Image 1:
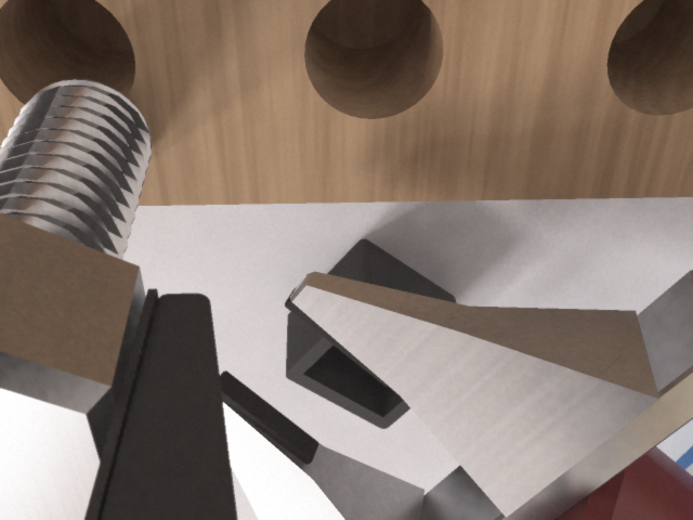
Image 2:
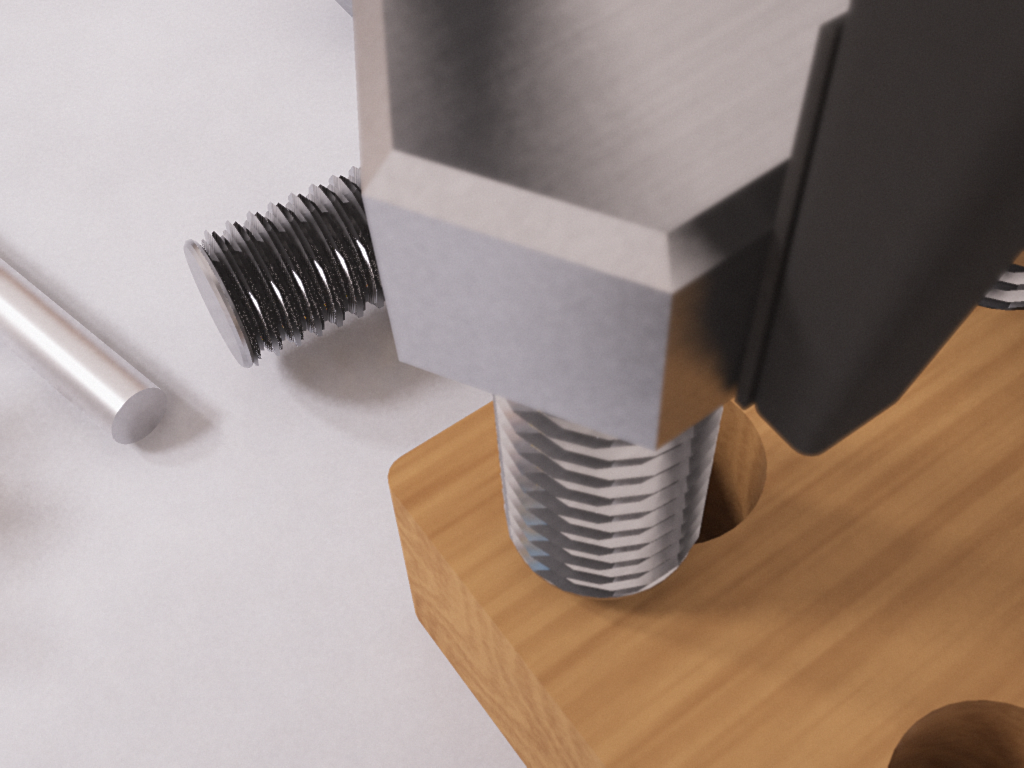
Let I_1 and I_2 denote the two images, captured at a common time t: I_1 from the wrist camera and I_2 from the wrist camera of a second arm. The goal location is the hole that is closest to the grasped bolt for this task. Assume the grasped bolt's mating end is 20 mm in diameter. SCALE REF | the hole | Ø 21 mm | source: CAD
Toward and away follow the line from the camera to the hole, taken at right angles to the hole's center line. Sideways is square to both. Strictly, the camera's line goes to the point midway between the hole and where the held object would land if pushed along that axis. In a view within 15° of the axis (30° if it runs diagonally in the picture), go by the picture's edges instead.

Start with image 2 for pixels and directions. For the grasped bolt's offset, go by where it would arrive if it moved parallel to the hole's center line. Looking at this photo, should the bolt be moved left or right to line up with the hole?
It should be moved right.
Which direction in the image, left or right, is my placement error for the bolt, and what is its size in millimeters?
Left, 6.1 mm
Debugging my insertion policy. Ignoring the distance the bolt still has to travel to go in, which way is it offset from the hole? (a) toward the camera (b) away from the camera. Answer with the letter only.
a
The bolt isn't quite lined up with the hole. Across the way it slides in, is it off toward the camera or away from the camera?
toward
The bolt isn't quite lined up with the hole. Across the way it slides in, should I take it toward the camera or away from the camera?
away
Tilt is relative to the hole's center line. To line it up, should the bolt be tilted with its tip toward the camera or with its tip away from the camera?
Tilt it 2.7° with its tip toward the camera.
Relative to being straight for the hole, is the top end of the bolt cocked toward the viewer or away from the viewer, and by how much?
Toward the viewer, 2.7°
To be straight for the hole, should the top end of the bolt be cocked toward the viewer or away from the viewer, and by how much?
Away from the viewer, 2.7°
